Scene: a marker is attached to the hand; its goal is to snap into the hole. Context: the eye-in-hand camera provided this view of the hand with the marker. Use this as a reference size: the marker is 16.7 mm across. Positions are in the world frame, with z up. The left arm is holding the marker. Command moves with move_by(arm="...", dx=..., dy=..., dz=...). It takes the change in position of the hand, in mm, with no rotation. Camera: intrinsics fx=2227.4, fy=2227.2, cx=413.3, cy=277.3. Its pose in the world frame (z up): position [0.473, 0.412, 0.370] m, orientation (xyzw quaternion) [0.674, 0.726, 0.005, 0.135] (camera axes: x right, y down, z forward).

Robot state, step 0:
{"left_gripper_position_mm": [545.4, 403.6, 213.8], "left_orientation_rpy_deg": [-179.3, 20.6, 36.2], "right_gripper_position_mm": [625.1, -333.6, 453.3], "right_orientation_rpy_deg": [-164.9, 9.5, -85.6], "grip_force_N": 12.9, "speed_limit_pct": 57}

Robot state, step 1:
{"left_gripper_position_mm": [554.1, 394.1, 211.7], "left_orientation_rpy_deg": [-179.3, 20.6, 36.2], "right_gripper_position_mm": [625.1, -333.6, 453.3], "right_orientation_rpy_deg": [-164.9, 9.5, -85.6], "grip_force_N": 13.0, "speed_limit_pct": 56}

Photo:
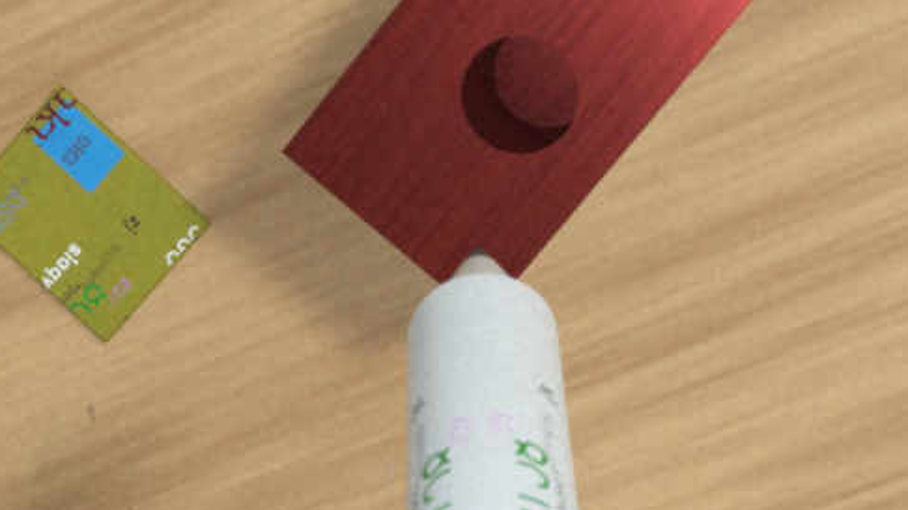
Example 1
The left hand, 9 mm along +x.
move_by(arm="left", dx=9.0, dy=0.0, dz=0.0)
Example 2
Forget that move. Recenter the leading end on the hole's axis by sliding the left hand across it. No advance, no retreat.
move_by(arm="left", dx=-10.2, dy=-6.5, dz=0.0)
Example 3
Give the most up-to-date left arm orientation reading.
[-179.3, 20.6, 36.2]
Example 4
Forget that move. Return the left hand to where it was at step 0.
move_by(arm="left", dx=-8.7, dy=9.5, dz=2.1)
